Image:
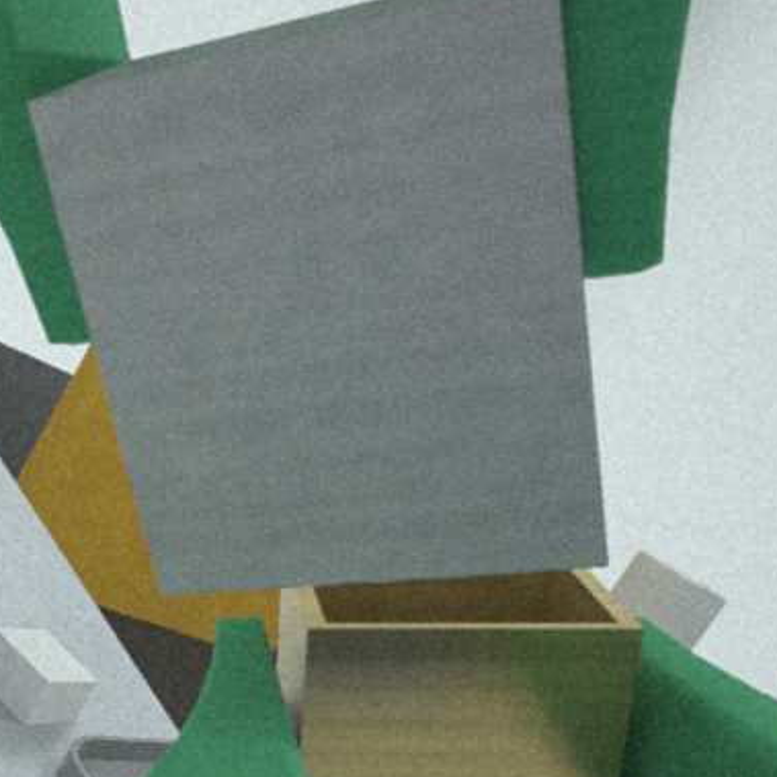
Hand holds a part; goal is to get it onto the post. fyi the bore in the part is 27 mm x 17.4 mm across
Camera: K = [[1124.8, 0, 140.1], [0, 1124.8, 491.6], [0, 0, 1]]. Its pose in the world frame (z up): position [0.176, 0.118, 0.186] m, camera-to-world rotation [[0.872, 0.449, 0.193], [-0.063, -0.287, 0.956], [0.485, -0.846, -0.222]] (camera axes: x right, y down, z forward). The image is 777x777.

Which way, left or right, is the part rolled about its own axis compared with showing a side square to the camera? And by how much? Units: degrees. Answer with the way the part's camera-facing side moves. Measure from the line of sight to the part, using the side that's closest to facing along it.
Left, 10 degrees
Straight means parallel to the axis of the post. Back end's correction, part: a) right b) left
a
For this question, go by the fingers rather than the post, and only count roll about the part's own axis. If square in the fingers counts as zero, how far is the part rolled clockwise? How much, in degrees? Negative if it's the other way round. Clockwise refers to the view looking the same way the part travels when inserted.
-5
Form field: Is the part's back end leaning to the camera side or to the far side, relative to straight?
The back end leans 8° to the camera side.
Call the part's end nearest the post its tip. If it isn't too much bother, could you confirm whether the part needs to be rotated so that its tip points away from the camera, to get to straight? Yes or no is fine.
No
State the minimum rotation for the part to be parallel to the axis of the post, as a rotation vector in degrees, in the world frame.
[-3, 14, -1]
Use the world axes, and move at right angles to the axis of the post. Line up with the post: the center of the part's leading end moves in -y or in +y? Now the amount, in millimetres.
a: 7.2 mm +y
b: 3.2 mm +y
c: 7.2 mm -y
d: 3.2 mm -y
a
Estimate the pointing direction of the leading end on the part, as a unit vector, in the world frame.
[0.68, 0.10, -0.72]
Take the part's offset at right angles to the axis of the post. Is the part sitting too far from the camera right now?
No
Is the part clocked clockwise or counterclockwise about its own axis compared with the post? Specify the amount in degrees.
Clockwise, 17 degrees
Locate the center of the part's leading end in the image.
[384, 515]
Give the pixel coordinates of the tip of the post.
[448, 585]
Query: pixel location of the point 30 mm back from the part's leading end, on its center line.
[310, 94]
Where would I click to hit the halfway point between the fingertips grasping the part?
[347, 281]
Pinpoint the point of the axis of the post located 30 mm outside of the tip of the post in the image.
[486, 211]
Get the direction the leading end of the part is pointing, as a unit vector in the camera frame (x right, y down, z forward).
[0.24, 0.89, 0.39]
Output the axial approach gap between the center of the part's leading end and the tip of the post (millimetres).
9.1 mm
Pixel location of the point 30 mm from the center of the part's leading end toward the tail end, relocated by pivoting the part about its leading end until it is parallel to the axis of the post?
[418, 78]
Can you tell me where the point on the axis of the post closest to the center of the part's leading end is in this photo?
[459, 481]
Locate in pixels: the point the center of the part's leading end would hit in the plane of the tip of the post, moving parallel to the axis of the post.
[375, 627]
